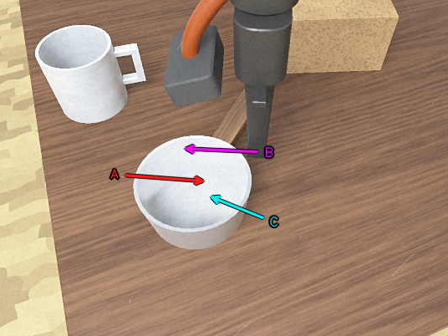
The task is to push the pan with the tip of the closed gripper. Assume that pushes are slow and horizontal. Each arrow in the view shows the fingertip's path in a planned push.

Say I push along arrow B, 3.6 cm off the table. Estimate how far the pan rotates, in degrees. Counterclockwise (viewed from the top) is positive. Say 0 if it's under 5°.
37
